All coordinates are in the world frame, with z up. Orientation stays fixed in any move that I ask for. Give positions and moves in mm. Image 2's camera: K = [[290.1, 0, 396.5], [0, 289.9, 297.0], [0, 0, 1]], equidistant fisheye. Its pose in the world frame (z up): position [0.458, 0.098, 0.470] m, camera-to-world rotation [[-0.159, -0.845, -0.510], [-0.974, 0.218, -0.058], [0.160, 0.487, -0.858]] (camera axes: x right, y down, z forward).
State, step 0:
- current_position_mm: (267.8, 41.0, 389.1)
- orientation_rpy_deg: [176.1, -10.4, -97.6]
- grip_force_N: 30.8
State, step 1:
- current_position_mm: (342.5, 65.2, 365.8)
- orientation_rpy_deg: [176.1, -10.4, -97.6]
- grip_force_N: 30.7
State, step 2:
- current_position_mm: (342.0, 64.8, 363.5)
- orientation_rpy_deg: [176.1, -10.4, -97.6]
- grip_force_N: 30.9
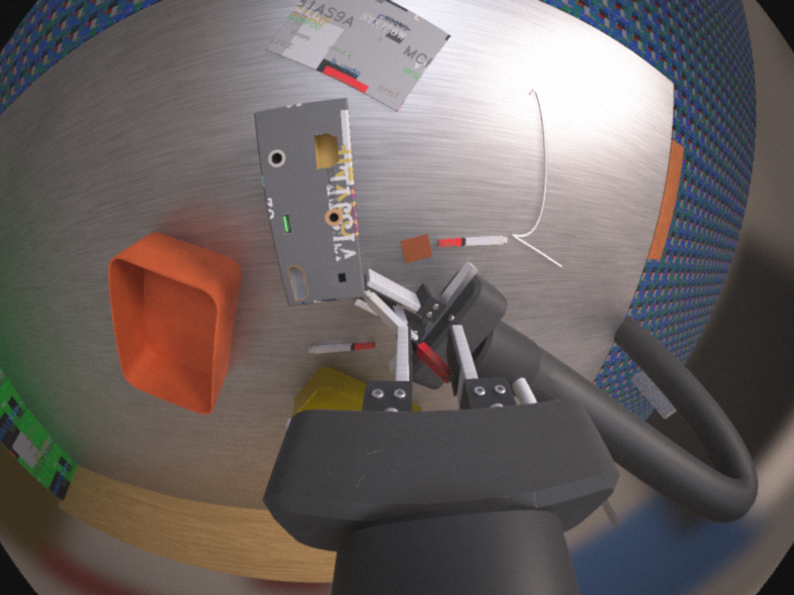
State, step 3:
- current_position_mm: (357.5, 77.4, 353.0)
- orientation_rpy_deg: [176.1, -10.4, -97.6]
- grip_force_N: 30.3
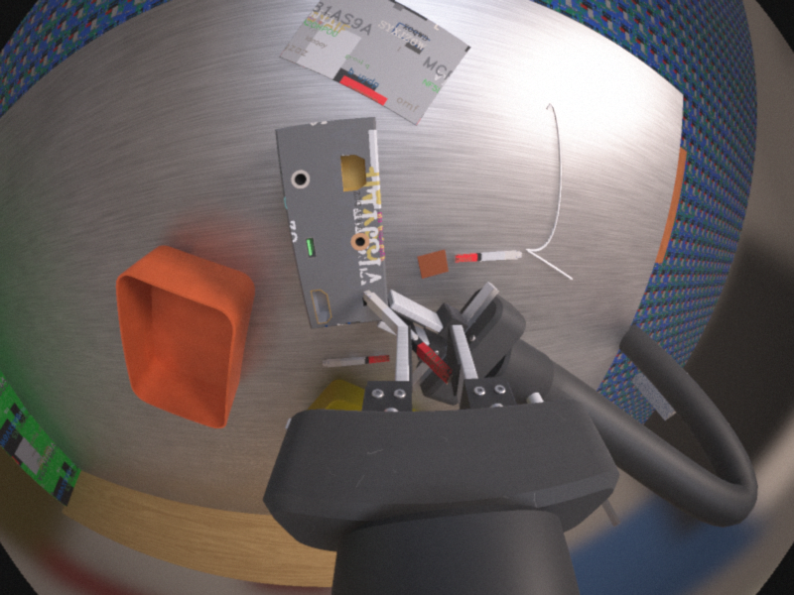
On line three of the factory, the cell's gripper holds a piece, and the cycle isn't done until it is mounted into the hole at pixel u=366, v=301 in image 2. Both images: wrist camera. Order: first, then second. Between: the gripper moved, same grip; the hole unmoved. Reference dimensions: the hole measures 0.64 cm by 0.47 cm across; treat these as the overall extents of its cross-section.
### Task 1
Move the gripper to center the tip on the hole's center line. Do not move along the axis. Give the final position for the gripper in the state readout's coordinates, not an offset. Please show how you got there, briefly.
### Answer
Now at (357.5, 77.4, 353.0)
Move by (-6.0, 0.8, 0.0)
x: 357.5 - 6.0 = 351.5
y: 77.4 + 0.8 = 78.2
z: 353.0 + 0.0 = 353.0
Answer: (351.5, 78.2, 353.0)
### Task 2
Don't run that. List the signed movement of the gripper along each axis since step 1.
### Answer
(15.0, 12.2, -12.8)
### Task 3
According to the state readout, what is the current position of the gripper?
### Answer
(357.5, 77.4, 353.0)
